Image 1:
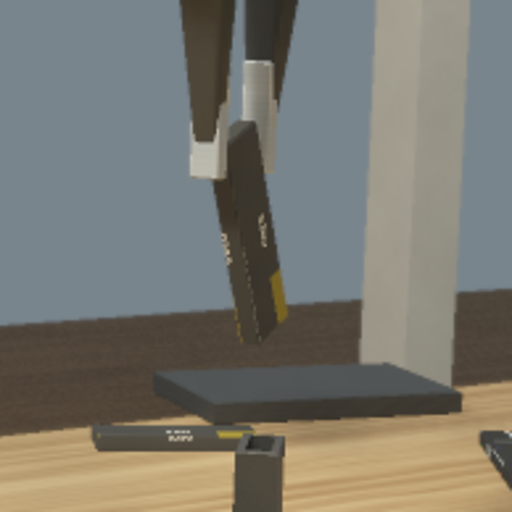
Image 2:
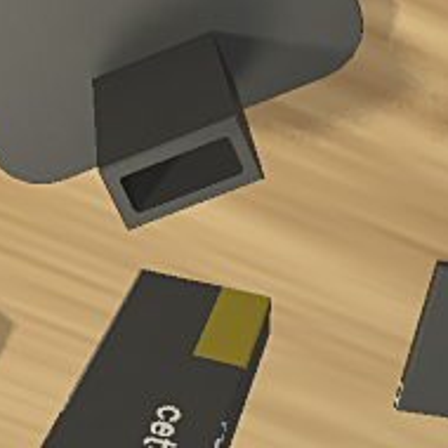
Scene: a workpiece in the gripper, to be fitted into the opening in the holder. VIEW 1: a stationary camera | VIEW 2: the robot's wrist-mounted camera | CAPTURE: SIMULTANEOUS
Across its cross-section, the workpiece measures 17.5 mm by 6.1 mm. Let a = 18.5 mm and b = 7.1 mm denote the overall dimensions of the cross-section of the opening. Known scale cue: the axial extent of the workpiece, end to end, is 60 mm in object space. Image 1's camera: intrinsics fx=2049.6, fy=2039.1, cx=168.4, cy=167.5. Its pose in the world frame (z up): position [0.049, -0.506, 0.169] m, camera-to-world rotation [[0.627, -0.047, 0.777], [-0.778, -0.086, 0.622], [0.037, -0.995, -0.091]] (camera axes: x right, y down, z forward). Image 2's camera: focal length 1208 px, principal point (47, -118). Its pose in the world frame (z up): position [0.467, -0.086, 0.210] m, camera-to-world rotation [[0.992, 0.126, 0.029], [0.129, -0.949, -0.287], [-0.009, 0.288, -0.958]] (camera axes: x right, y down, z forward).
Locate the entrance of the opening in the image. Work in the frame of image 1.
(260, 443)

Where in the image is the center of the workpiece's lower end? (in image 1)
(264, 330)

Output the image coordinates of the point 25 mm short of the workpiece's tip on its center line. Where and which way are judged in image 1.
(251, 249)

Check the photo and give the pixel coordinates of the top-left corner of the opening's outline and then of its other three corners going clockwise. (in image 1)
(250, 435), (276, 436), (270, 451), (244, 449)

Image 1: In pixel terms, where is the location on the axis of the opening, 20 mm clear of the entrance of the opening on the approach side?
(263, 371)

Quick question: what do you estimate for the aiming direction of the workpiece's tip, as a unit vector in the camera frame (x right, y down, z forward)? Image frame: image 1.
[0.17, 0.91, 0.39]

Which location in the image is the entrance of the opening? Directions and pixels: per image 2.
(181, 175)

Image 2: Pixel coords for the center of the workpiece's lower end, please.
(204, 299)

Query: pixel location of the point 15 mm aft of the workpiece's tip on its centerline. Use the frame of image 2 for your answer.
(172, 370)

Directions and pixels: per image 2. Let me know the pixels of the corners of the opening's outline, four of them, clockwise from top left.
(117, 178), (228, 134), (245, 172), (135, 214)

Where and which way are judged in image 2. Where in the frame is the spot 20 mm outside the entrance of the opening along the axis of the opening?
(195, 249)

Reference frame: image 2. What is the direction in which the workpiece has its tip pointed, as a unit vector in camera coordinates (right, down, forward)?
[0.37, -0.25, 0.89]

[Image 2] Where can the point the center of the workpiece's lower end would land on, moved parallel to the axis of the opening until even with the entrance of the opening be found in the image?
(181, 174)

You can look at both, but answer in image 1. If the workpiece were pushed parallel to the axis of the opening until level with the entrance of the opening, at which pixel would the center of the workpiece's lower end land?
(260, 443)

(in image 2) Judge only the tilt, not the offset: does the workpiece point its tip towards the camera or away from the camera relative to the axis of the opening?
away

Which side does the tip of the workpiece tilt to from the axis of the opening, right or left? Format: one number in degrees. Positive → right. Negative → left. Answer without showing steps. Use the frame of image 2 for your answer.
+21

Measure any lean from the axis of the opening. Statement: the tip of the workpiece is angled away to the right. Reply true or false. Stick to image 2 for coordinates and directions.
true

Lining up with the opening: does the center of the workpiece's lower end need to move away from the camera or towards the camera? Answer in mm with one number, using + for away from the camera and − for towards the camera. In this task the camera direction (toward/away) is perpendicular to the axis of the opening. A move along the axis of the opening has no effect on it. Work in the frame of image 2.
+0.2

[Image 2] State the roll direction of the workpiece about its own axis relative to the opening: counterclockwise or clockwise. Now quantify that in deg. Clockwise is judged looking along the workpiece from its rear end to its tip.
24° clockwise

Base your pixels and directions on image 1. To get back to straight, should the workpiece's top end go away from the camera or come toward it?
Away
